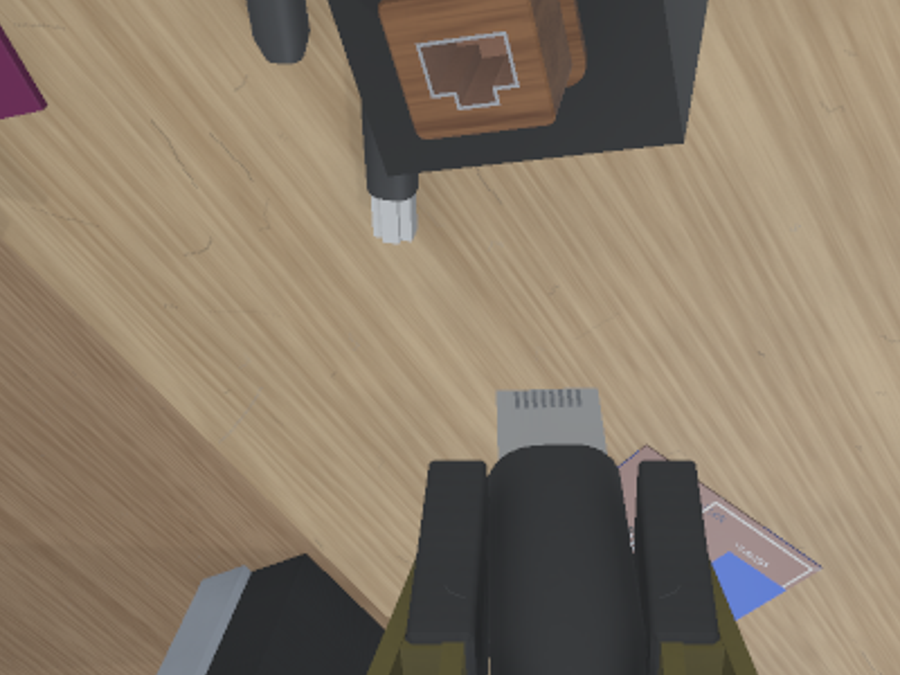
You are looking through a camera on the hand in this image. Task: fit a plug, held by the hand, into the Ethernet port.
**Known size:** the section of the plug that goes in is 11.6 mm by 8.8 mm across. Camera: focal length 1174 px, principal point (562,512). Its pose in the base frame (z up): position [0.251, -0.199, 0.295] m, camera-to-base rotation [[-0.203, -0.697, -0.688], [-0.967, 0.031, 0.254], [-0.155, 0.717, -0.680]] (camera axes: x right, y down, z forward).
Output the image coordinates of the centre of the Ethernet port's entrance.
(467,65)

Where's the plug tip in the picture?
(547,411)

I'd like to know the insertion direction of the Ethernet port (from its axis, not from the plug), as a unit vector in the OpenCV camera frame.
[0.16, -0.72, 0.68]

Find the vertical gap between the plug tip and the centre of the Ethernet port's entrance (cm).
5.0

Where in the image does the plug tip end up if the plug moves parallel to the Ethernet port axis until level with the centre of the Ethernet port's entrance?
(603,186)

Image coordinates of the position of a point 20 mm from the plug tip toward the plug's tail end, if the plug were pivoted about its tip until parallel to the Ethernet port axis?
(515,537)

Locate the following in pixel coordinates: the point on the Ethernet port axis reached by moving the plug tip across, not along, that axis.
(370,276)

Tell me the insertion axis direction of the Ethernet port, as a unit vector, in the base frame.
[0.00, 0.00, -1.00]

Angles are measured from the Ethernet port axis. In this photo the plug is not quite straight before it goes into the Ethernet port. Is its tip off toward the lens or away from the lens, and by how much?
Away from the lens, 11°

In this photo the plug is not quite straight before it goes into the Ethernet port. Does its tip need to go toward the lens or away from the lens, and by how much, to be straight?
Toward the lens, 11°

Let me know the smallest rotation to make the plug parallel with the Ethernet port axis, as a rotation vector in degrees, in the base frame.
[-13, -5, 0]

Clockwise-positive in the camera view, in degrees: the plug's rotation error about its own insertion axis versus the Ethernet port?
11°

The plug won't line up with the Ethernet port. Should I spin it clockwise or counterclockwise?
Spin it 11° counterclockwise.

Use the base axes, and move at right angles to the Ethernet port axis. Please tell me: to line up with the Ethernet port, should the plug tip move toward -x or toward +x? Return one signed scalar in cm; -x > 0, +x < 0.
-2.0

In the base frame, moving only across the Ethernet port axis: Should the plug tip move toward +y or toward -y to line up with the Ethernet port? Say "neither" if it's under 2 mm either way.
+y

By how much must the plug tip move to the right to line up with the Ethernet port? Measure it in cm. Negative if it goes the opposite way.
-2.3

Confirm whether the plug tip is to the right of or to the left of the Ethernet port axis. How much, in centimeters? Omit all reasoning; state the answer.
2.3 cm right

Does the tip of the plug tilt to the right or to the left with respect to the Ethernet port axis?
Left

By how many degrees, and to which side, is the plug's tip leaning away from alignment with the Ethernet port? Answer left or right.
9 degrees, left

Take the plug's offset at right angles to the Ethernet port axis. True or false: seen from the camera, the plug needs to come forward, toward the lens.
True

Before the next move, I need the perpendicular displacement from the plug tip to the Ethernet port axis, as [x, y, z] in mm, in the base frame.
[20.3, 15.2, 0.0]
